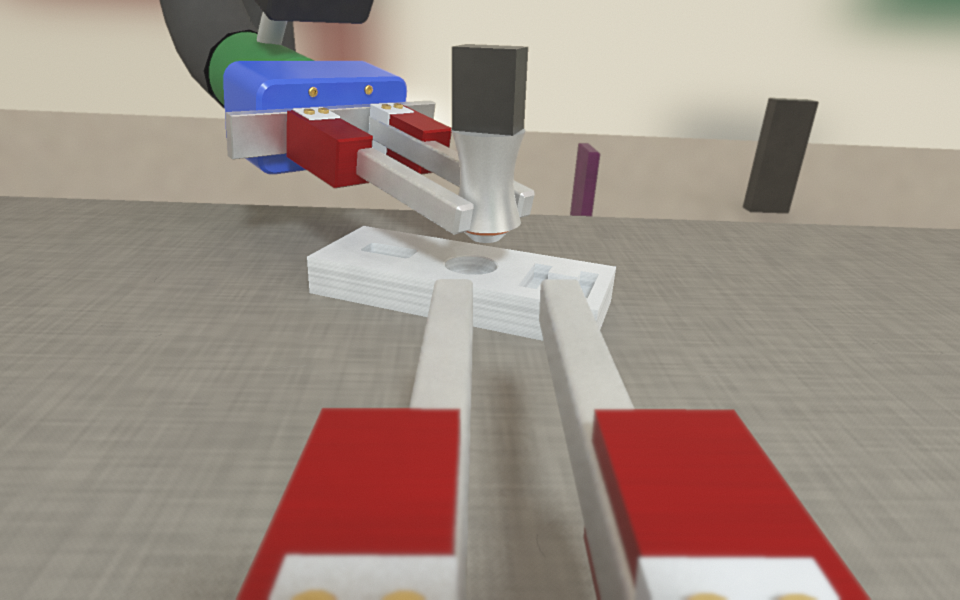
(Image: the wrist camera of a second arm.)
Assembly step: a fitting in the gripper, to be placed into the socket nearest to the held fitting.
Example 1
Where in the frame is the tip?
(485, 237)
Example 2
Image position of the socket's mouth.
(470, 264)
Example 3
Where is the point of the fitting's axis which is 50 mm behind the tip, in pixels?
(488, 122)
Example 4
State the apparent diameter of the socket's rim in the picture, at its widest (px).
52 px
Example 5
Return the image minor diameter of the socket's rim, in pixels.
19 px
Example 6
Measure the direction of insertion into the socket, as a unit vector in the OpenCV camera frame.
[-0.05, 0.91, 0.42]
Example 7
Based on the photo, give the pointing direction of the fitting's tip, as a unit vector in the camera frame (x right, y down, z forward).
[-0.02, 0.89, 0.45]
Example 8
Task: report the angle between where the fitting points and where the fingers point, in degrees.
81°
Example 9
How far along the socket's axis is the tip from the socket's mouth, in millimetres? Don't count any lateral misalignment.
15.3 mm
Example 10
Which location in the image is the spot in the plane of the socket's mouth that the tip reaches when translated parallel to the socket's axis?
(483, 269)
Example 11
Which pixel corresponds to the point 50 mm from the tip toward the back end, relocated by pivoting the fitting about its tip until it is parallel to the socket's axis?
(492, 121)
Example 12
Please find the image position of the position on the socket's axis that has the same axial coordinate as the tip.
(472, 232)
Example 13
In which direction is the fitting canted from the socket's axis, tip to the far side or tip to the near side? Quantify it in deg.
far side, 2°
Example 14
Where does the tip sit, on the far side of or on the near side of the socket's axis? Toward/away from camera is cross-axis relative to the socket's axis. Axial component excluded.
near side
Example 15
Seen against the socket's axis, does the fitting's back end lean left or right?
left
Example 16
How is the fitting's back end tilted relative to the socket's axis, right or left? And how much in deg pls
left, 2°
